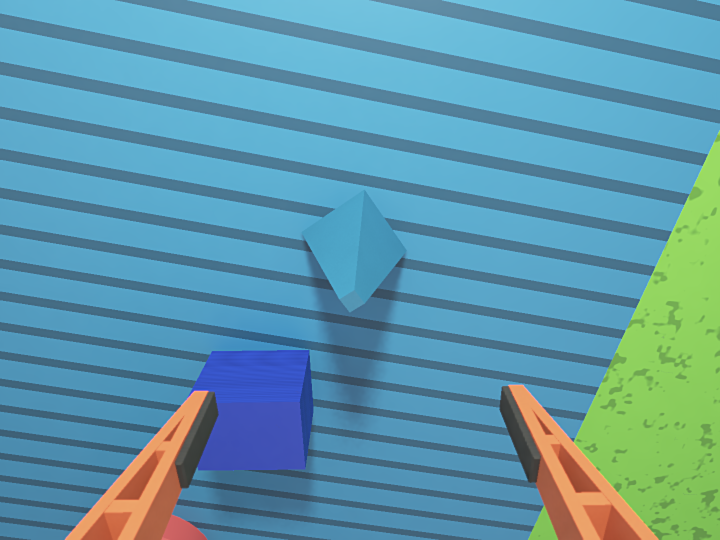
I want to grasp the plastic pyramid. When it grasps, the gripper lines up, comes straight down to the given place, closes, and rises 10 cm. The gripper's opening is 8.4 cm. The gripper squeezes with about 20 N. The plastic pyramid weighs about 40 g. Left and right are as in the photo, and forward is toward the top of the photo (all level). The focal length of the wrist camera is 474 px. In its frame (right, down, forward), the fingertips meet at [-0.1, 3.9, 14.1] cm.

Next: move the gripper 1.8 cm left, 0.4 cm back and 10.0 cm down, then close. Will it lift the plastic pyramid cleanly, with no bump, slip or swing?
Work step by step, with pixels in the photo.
Open fingertips: [239, 278] and [408, 275]
Their height above the table: 2.0 cm
Way in: clear.
The fingers overlap it by 4.2 cm from their tips.
They meet a corner or a slope.
That's too steep for friction to hold.
Answer: No.

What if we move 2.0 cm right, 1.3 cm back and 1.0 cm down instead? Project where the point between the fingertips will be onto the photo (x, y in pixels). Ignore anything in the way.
[418, 412]

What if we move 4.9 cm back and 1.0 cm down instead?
[358, 491]

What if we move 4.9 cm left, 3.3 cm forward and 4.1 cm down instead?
[218, 247]
